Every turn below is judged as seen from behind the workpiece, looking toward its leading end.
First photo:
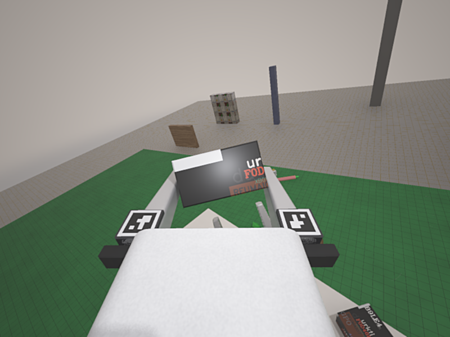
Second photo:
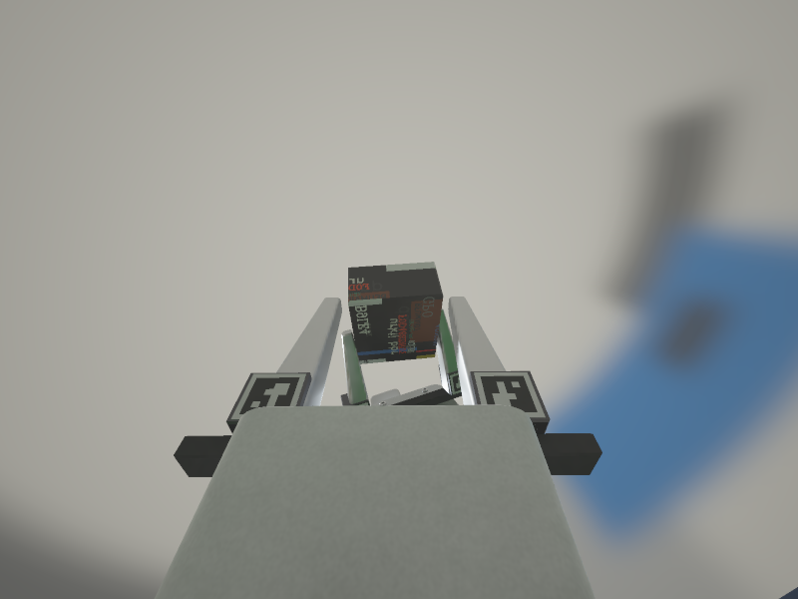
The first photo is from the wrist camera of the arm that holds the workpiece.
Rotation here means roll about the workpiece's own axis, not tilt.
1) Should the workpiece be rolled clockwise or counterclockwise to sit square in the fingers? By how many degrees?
13 degrees clockwise
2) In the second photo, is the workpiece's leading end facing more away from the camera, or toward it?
toward
